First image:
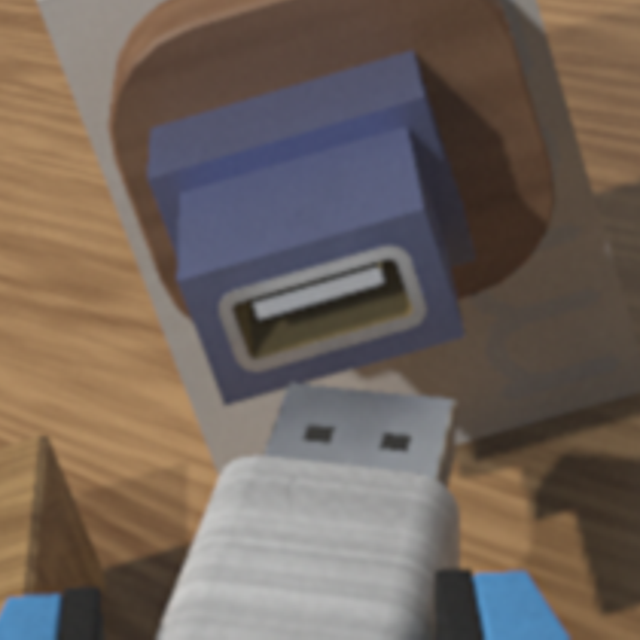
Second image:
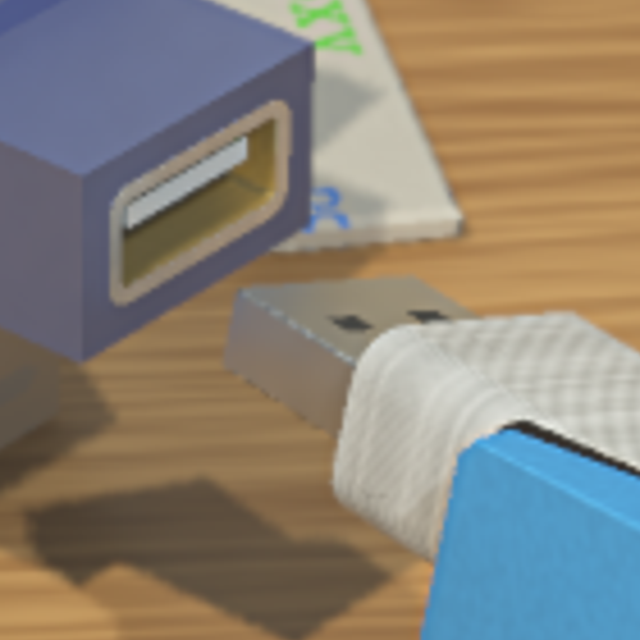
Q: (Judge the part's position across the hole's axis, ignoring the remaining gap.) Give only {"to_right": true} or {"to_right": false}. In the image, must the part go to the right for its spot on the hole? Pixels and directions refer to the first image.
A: {"to_right": false}

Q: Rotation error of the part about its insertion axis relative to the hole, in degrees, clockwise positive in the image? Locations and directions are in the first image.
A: +15

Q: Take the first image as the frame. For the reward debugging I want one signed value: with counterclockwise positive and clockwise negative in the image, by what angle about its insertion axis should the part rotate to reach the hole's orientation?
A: 15°

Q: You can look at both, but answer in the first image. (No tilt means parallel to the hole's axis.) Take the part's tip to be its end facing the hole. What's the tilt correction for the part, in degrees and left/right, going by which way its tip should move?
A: 15° left

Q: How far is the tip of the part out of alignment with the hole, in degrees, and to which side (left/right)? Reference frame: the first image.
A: 15 degrees, right

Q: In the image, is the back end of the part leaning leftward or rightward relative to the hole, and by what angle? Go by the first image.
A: Leftward, 15°

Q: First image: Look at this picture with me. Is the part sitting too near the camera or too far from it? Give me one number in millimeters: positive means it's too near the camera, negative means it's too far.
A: -4.9 mm

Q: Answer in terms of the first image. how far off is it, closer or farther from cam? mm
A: farther, 4.9 mm

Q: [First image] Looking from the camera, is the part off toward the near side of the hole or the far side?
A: Far side
